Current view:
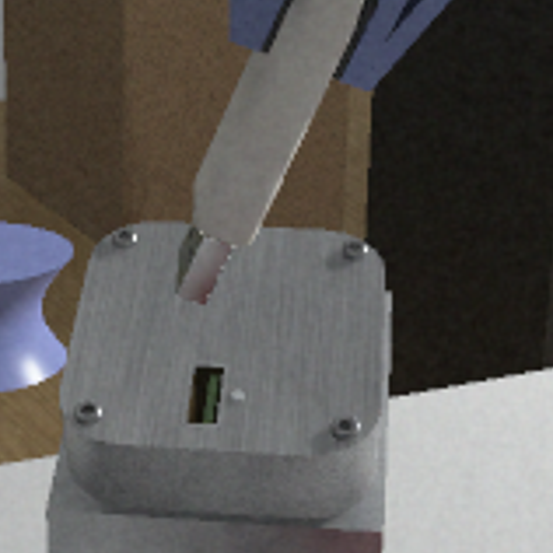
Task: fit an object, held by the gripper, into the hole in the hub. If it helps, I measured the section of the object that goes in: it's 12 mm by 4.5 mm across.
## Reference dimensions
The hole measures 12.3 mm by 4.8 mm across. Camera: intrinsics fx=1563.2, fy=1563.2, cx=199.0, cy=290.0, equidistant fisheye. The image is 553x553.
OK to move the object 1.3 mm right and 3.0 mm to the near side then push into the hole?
No. That move goes the wrong way. Tilt the object's rear end 23° left and 8° to the near side, pivoting on its leading end. Roll it 3° clockwise, as seen from its rear end. Move the object 1.3 mm right and 3.0 mm to the far side. Then slide it straight in.
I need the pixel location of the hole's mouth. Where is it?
(205, 394)
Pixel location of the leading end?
(191, 277)
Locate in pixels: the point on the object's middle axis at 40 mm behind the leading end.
(299, 45)
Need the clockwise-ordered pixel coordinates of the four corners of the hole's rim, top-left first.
(194, 365), (224, 367), (216, 424), (186, 422)
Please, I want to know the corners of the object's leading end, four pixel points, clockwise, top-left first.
(178, 250), (207, 259), (205, 306), (175, 297)
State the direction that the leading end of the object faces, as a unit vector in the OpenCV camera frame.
[-0.36, 0.76, 0.54]
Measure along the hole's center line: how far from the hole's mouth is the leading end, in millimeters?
28.3 mm
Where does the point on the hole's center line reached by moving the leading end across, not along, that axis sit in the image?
(200, 263)
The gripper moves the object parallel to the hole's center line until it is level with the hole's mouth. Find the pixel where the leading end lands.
(197, 409)
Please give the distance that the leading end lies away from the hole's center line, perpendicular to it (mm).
3.2 mm
